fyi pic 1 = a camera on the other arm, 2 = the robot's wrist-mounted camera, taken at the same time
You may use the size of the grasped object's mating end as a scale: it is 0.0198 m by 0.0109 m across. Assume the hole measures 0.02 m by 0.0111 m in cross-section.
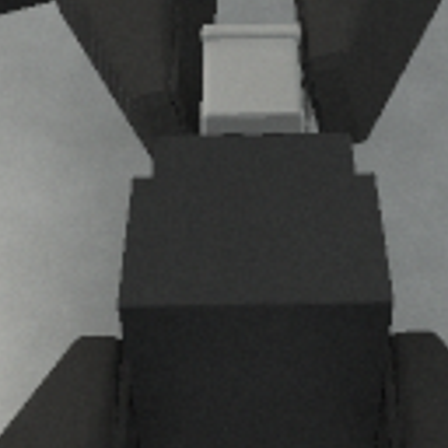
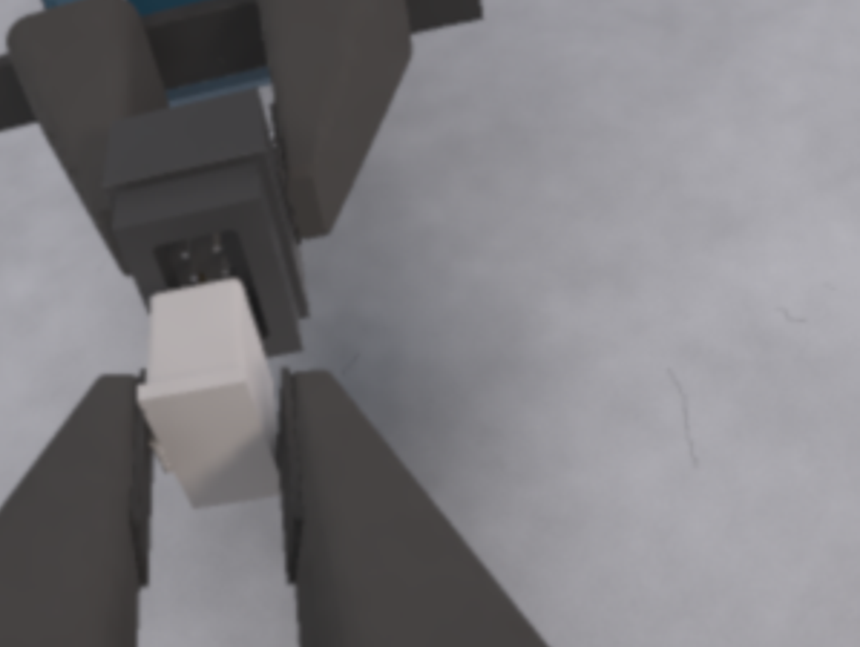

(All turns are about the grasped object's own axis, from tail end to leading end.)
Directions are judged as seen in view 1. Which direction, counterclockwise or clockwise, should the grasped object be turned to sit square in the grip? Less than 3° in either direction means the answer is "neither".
Counterclockwise
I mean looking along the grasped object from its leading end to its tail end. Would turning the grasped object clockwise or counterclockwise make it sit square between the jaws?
Counterclockwise
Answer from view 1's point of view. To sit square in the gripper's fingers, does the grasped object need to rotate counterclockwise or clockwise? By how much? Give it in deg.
Counterclockwise, 14°
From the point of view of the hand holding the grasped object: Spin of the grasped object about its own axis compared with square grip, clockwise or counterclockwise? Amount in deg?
Counterclockwise, 14°
